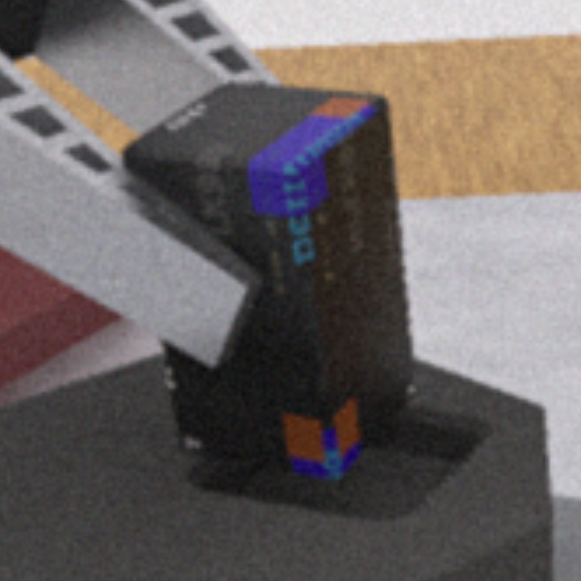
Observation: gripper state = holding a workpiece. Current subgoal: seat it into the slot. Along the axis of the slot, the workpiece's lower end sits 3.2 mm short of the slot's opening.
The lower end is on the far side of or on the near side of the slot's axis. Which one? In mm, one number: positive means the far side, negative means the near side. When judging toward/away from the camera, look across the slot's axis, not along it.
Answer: 6.3

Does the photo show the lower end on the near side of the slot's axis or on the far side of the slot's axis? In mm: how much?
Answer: Far side, 6.3 mm

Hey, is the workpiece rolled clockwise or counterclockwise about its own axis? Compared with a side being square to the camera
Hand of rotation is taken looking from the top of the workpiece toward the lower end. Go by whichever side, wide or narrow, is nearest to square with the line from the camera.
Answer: Clockwise

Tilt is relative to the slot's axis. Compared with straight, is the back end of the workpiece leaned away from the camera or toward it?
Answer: Toward the camera

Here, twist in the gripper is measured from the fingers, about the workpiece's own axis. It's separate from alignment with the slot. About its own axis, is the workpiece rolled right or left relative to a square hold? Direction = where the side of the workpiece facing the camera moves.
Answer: Right

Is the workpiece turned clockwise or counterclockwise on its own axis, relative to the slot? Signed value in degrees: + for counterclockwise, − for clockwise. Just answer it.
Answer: -2

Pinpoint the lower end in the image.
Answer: (301, 422)

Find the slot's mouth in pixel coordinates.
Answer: (343, 451)

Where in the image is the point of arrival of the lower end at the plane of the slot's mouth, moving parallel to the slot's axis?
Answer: (302, 438)
